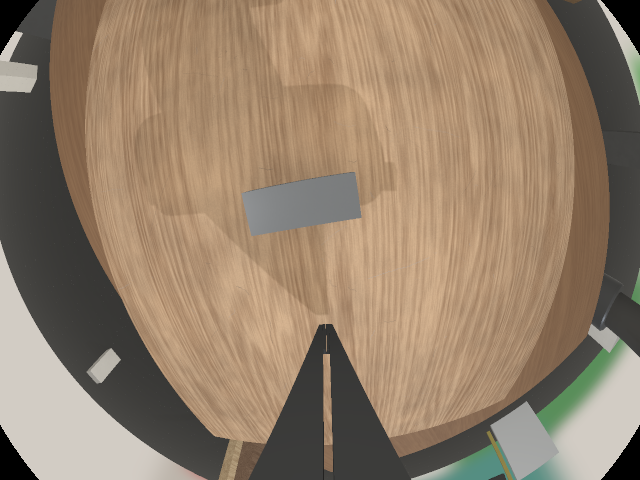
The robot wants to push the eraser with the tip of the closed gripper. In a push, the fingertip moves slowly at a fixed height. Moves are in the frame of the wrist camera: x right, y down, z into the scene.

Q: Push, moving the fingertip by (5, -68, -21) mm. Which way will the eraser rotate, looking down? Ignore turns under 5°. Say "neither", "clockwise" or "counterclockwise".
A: counterclockwise

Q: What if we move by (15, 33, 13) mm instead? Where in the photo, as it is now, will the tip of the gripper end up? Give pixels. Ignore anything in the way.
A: (346, 361)
